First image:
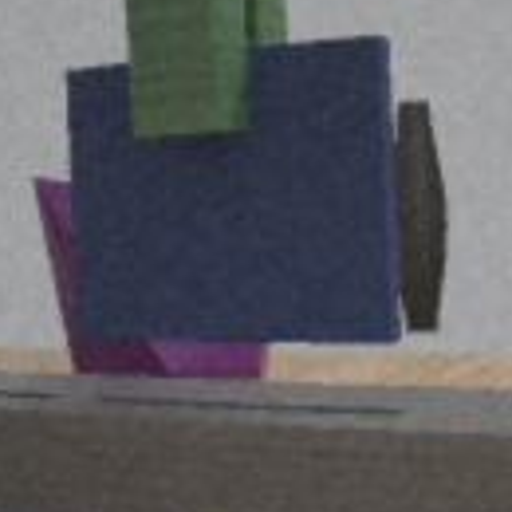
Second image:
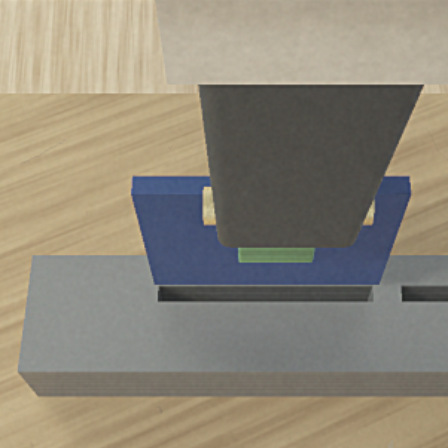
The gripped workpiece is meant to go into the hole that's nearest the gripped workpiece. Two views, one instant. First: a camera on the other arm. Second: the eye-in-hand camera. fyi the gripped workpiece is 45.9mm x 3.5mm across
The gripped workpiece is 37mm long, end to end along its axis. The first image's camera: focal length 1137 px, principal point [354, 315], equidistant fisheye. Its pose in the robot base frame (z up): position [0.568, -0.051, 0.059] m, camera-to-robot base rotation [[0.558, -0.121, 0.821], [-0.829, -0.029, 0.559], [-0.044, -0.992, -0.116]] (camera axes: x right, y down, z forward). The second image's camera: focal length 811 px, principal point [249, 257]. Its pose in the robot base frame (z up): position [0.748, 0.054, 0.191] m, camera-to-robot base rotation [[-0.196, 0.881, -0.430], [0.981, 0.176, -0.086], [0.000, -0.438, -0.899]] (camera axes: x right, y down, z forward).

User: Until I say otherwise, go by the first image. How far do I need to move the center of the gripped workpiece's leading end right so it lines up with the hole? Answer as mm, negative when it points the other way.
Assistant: 0
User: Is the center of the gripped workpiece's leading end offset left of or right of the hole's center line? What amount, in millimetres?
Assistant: 0 mm
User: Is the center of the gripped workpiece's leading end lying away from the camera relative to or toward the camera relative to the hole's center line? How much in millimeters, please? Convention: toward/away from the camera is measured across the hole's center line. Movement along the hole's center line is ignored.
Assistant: 0 mm
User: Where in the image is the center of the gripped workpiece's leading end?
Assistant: [230, 340]
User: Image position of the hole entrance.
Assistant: [234, 405]
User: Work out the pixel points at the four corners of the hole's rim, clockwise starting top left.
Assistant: [82, 401], [98, 395], [406, 409], [395, 416]
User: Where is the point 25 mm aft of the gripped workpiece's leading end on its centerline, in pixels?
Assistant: [220, 146]
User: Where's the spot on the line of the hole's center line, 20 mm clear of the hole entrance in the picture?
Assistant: [225, 252]
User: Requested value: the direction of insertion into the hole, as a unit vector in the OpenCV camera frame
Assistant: [0.04, 0.99, 0.12]
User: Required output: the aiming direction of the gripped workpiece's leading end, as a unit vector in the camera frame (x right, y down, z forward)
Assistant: [0.04, 0.99, 0.11]
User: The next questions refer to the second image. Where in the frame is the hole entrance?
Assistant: [265, 293]
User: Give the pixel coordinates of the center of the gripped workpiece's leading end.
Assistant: [266, 277]
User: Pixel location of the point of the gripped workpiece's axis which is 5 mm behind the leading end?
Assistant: [267, 267]
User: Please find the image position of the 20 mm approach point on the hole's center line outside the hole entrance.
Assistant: [267, 252]
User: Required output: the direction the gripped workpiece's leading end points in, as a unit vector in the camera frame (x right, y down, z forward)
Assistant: [0.00, 0.44, 0.90]
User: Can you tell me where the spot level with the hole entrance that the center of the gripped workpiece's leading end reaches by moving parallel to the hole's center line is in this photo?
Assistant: [265, 293]
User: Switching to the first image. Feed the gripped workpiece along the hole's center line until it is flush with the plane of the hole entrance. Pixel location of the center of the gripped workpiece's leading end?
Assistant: [234, 405]
